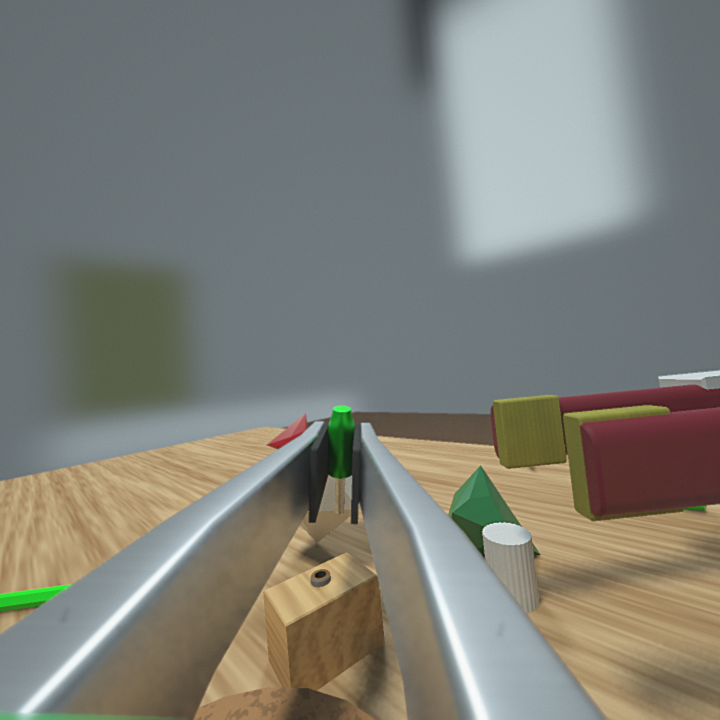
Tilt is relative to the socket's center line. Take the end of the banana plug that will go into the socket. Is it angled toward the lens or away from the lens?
Away from the lens
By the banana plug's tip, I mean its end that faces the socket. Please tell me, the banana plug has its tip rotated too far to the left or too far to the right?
Too far to the left.
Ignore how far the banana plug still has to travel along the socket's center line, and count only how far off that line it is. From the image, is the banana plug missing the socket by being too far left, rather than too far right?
No
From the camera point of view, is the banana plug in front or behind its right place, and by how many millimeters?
Behind, 3.3 mm
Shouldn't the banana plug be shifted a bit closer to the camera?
Yes
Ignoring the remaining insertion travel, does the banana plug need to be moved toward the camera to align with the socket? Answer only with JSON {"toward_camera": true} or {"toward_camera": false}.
{"toward_camera": true}
